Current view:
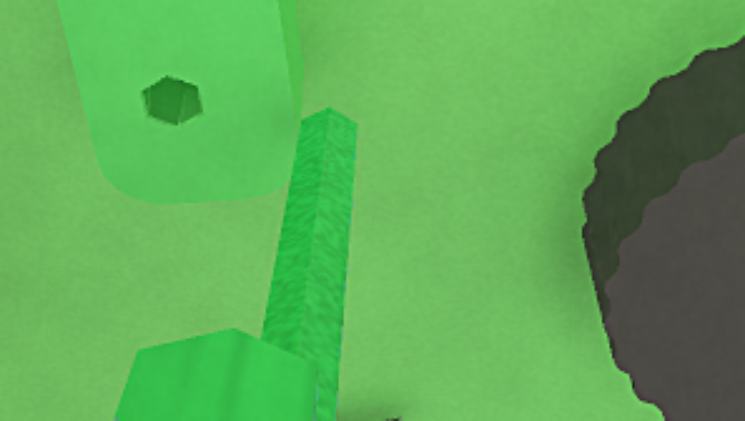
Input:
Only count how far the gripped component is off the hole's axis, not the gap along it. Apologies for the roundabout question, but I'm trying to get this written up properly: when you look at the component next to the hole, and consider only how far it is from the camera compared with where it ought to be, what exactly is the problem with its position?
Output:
It's too close to the camera

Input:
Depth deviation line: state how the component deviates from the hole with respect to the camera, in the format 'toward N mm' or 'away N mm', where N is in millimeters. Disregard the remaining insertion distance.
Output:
toward 5 mm

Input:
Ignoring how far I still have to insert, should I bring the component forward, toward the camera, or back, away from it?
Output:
I should bring it back.

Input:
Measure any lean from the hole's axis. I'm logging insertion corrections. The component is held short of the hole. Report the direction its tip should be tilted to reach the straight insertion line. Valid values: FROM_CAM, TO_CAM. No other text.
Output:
TO_CAM

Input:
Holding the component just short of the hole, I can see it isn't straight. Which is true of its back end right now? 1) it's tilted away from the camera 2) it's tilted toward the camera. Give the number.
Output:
2

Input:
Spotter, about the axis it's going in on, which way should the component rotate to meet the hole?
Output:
Counterclockwise

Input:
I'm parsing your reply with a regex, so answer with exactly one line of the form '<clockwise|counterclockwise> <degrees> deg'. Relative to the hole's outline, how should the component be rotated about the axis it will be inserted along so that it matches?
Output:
counterclockwise 8 deg

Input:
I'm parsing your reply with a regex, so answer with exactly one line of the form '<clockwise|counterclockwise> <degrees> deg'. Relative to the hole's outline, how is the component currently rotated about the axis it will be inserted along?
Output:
clockwise 8 deg

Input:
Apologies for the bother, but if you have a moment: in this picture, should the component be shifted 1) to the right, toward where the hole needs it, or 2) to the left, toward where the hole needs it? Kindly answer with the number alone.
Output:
2

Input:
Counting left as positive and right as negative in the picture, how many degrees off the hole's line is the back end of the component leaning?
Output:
4°

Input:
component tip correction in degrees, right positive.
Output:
-4

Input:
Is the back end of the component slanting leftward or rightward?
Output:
It slants leftward.
